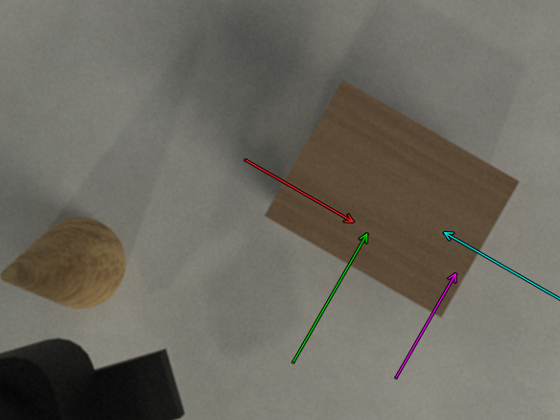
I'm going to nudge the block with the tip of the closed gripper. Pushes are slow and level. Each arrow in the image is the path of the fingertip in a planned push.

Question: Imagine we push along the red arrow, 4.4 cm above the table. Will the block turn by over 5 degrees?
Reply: Yes.
